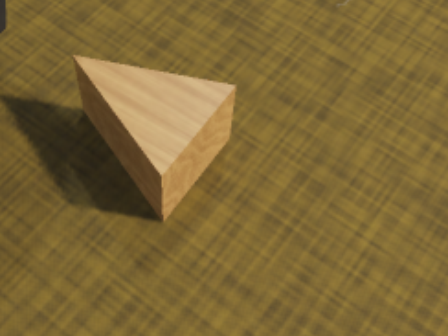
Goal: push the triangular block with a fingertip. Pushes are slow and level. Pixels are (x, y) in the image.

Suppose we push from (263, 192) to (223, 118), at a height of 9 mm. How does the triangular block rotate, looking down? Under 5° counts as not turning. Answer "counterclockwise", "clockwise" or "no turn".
counterclockwise
